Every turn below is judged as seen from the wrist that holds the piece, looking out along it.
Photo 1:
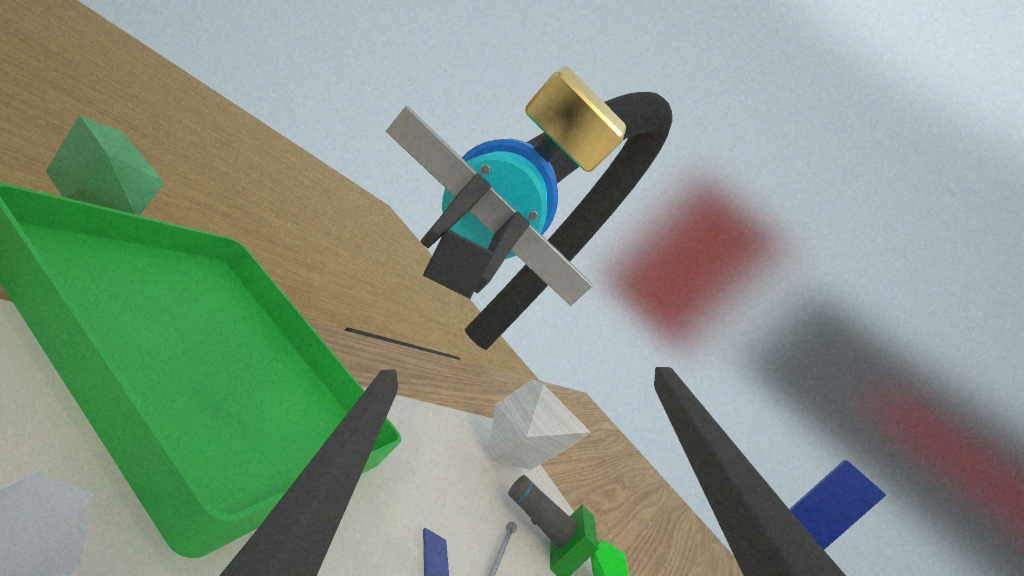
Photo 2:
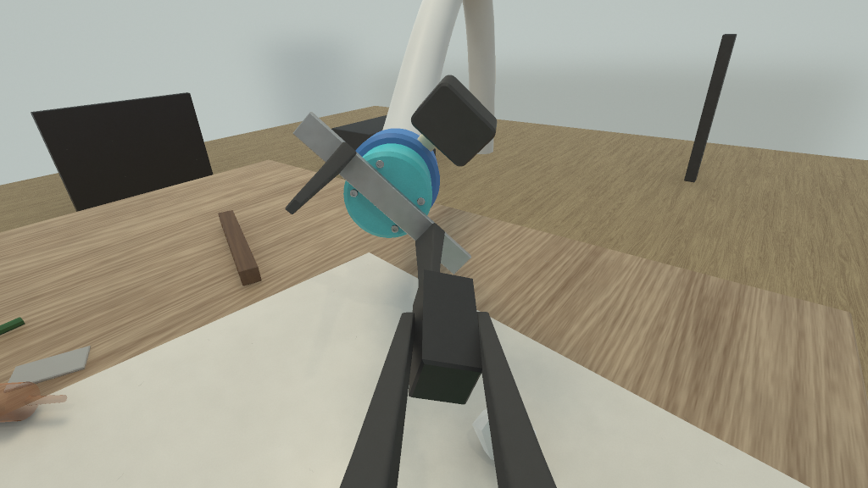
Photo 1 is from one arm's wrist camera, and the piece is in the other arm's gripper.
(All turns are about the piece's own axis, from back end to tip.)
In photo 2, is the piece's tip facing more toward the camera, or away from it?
away

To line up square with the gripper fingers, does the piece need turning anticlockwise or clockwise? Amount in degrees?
anticlockwise, 16°
